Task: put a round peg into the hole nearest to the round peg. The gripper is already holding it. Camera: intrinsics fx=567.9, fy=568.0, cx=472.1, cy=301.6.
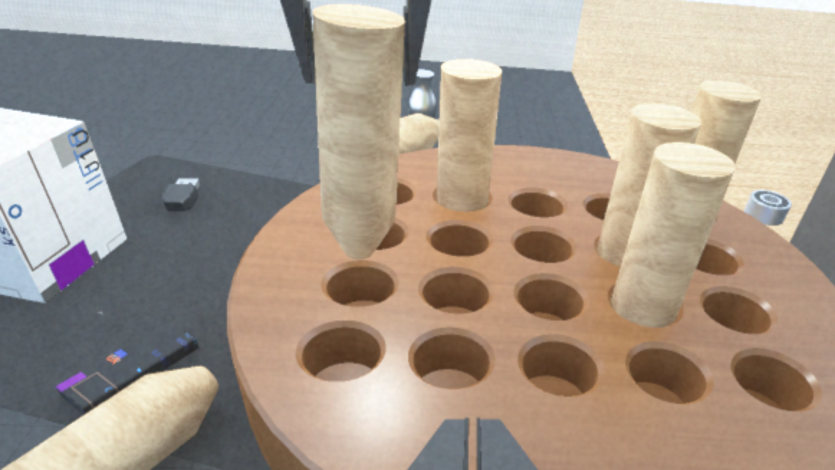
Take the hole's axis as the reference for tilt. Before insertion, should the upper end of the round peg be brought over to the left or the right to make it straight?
left
